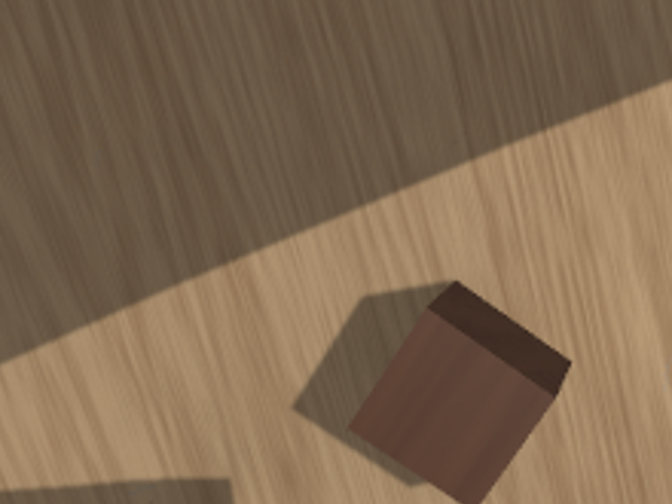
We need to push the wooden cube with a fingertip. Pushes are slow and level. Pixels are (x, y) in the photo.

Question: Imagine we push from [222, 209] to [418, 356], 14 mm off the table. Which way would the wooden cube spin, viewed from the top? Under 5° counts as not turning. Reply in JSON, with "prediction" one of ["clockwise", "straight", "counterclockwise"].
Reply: {"prediction": "straight"}
